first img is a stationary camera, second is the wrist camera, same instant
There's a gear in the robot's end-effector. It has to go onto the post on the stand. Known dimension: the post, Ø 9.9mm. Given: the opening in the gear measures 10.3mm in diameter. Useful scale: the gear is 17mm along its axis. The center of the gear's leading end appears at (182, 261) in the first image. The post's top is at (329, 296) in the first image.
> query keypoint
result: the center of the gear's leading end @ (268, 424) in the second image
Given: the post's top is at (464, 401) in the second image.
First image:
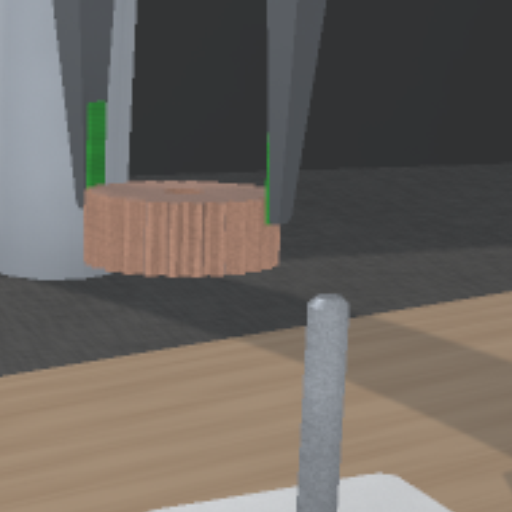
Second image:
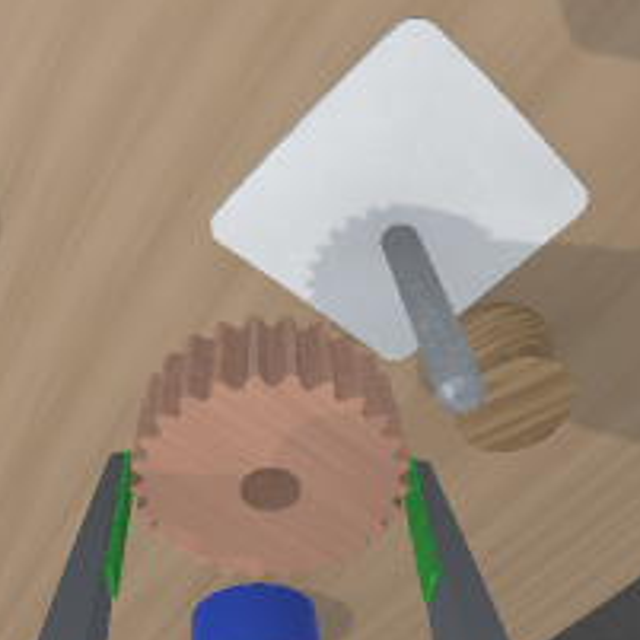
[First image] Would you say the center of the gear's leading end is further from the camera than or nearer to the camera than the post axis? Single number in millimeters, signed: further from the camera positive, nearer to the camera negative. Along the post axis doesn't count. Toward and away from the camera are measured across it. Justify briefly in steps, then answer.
The first image: leading end at (182, 261), post at (329, 296)
The second image: leading end at (268, 424), post at (464, 401)
Let g be the gap along the axis, d the offset away from the first image's camera, and s the offset to the right in the first image
s ≈ -35.5 mm
In the first image it looks 6.8 mm out along the axis: 0.97 g + 0.26 d + 0.01 s = 6.8
In the second image it looks -8.6 mm out along the axis: 0.71 g - 0.7 d + 0.04 s = -8.6
Solving: g = 3.6 mm, d = 13.9 mm
=> 13.9
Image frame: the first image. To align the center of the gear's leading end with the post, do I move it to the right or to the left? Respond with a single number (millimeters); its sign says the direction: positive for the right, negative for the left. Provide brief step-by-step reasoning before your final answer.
Leading end at (182, 261), post at (329, 296)
Gap along the axis ≈ 3.8 mm
Pushed straight on, it lands at (181, 276)
Its miss has a component of 148.6 px to the left
Scale that way ≈ 4.19 px/mm
Offset = 148.6 / 4.19 = 35.5 mm
=> 35.5
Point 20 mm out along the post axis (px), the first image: (333, 214)
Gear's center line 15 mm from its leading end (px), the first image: (183, 200)
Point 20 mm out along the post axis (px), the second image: (492, 477)
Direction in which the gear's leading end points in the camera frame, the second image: [-0.01, -0.71, 0.71]
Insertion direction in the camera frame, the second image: [-0.07, -0.75, 0.65]
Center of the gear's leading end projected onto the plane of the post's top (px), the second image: (267, 410)
